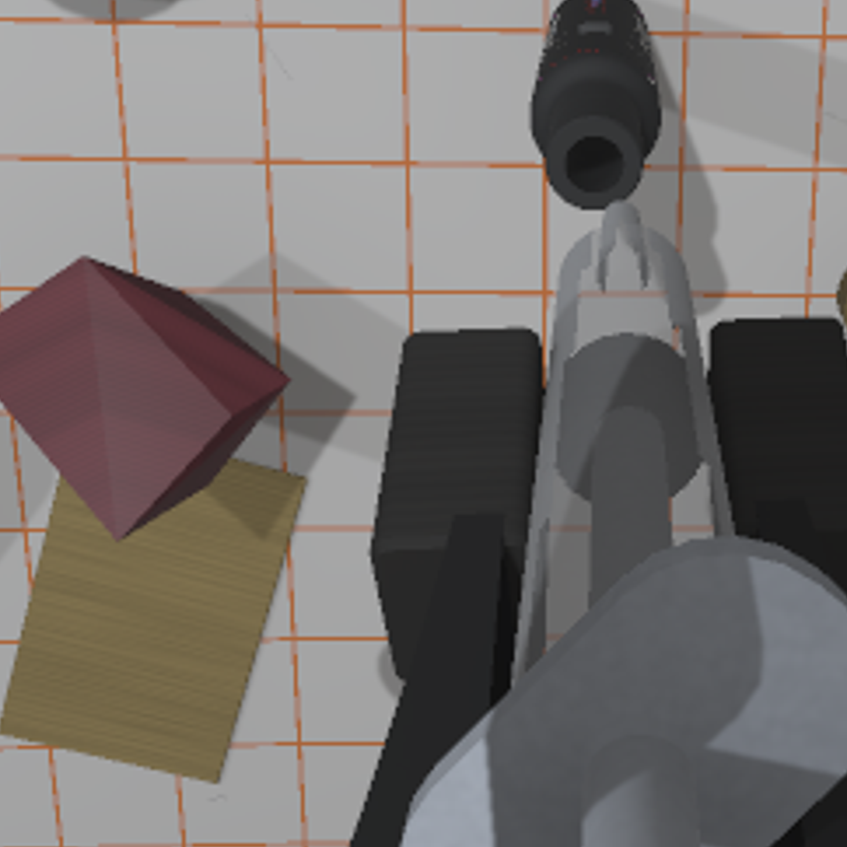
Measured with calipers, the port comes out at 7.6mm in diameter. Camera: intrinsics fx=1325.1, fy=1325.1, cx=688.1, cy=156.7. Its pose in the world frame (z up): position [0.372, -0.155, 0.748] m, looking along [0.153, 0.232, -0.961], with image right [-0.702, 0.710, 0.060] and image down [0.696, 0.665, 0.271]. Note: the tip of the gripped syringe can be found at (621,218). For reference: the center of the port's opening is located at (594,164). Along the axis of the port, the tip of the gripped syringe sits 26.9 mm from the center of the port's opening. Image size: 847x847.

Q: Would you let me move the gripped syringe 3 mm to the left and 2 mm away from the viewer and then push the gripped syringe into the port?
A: No. Tilt the gripped syringe's rear end 2 degrees away from the viewer, pivoting on its tip. Then make that move, and guide it straight in.

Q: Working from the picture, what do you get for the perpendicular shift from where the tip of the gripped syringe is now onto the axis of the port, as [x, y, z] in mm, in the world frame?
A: [3.4, -1.1, 0.0]

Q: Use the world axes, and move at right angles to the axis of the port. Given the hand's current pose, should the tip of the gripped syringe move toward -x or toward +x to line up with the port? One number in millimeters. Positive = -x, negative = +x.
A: -3

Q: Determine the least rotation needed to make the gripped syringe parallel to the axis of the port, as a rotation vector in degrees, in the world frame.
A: [-2, 2, 0]
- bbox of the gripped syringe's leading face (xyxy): [603, 201, 639, 236]
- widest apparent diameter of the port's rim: 60 px
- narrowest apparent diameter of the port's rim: 57 px
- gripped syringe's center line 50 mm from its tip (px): (627,410)
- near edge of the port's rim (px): (594,136)
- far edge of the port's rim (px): (594,193)
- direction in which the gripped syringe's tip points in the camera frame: [-0.06, -0.23, 0.97]
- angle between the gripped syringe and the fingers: 23 degrees
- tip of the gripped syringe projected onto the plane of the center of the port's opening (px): (619,151)
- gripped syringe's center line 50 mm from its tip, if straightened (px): (629,438)
